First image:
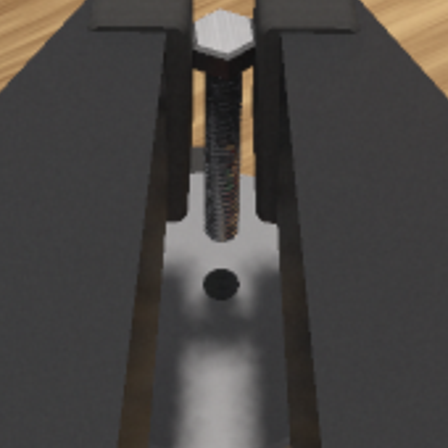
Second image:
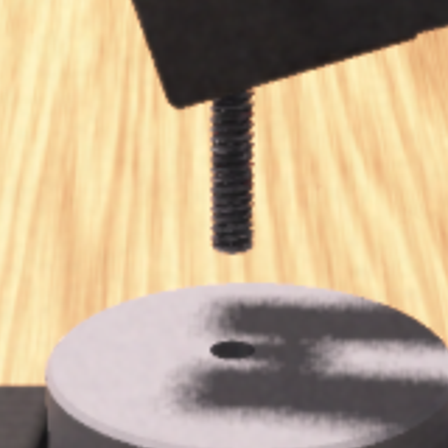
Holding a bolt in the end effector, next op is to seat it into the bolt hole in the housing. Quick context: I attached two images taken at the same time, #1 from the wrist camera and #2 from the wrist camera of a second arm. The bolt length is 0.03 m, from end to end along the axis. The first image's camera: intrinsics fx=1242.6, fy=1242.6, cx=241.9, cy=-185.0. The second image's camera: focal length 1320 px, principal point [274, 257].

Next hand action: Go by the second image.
It's lined up and straight, so slide it straight in.
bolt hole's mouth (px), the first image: [221, 284]
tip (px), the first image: [221, 228]
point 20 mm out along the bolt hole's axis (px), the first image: [222, 170]
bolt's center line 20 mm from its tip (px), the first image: [222, 105]
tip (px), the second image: [232, 247]
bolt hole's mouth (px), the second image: [232, 350]
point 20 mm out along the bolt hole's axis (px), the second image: [232, 140]
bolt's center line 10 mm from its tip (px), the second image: [232, 139]
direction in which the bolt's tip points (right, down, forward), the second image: [-0.01, 0.94, 0.34]
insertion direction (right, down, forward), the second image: [-0.01, 0.94, 0.34]
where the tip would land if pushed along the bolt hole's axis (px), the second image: [232, 350]
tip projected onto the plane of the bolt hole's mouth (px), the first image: [221, 284]
